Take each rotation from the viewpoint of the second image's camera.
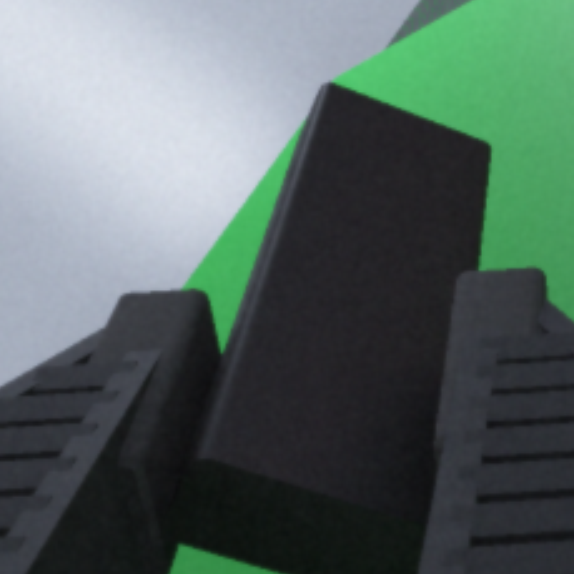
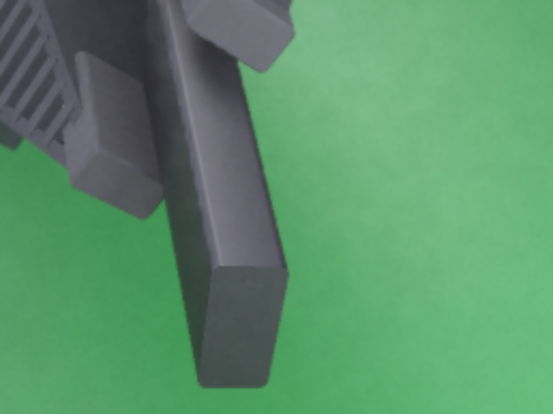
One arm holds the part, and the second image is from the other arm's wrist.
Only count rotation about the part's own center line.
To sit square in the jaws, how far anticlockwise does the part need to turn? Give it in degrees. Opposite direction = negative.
-29

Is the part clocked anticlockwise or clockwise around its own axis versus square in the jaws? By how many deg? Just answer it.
29 deg anticlockwise
